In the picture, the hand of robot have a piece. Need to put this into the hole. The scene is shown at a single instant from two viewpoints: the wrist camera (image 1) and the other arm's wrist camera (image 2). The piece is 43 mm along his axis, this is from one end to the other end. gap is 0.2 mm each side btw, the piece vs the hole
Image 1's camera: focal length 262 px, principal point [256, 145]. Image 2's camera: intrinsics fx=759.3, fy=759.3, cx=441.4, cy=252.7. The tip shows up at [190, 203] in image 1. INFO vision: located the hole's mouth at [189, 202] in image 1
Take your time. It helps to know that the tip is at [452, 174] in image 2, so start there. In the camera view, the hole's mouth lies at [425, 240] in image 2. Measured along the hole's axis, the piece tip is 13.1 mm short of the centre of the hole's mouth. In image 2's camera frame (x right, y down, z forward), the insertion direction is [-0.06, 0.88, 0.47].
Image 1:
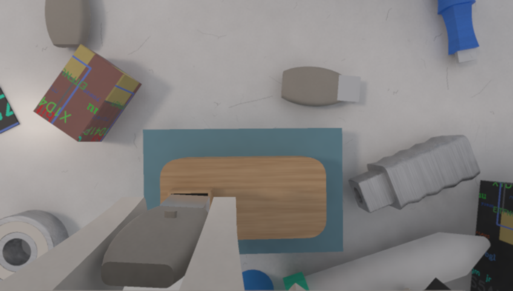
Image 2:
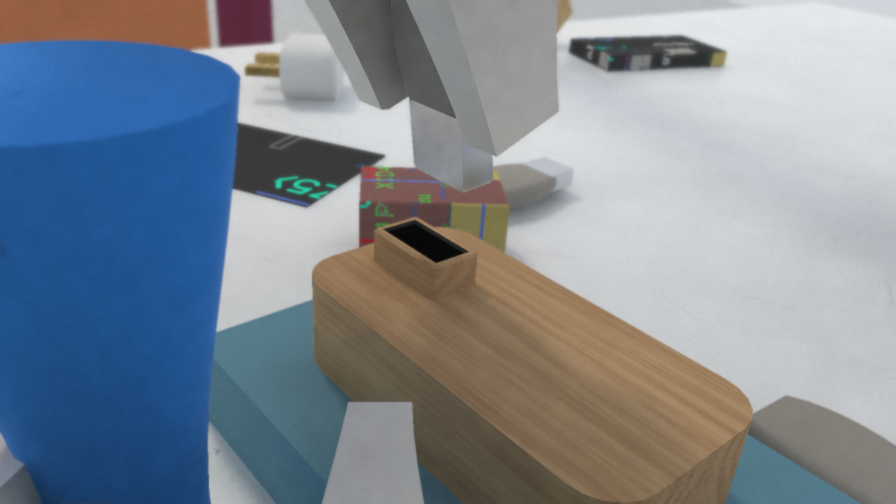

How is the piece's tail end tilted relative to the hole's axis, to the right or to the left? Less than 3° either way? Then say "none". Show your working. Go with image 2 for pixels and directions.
Tip at [452, 174]
10 mm back along its center line: [449, 118]
If it were straight, that would be at [456, 117]
The difference has a component of 6.6 px to the left
At about 6.16 px/mm, that's 6.6 / 6.16 = 1.1 mm
Its tail end leans asin(1.1 / 10) = 6° that way, so its tip points to the right
=> Left

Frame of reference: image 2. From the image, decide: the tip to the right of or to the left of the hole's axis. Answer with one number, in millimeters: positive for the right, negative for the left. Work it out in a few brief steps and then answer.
Tip at [452, 174], hole at [425, 240]
Gap along the axis ≈ 13.1 mm
Pushed straight in, it lands at [447, 243]
Its miss has a component of 22.9 px to the right
Scale that way ≈ 5.64 px/mm
Offset = 22.9 / 5.64 = 4.1 mm
=> 4.1

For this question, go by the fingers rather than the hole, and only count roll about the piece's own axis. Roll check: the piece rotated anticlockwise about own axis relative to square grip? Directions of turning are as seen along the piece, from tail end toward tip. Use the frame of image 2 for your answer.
No

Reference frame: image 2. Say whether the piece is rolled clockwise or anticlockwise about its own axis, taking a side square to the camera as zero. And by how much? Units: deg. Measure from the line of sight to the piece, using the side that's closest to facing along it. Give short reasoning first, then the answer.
Across its tip, its midline runs from [438, 179] to [466, 170]
Square to the camera, that would run from [435, 175] to [469, 174]
So it's rolled about 36° anticlockwise
=> Anticlockwise, 36°

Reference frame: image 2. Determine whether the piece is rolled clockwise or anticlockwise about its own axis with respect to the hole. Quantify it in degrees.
Clockwise, 3°

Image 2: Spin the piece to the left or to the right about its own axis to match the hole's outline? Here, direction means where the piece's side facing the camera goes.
Right

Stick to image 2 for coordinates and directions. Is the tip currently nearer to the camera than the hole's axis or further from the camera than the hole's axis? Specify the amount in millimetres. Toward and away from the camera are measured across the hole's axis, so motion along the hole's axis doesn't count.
Nearer, 0.7 mm

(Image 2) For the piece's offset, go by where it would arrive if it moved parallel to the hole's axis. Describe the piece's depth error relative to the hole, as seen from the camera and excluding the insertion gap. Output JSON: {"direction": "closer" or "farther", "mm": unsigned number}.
{"direction": "closer", "mm": 0.7}
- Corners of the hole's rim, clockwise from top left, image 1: [171, 194], [207, 194], [207, 209], [172, 210]
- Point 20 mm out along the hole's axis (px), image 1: [176, 215]
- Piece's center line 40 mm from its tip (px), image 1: [143, 266]
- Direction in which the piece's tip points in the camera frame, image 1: [0.00, -0.12, 0.99]
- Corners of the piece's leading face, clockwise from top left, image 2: [415, 167], [443, 158], [491, 182], [462, 192]
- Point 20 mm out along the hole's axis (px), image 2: [430, 132]
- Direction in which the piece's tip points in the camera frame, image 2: [0.05, 0.86, 0.50]
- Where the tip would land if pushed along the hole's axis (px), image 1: [197, 195]
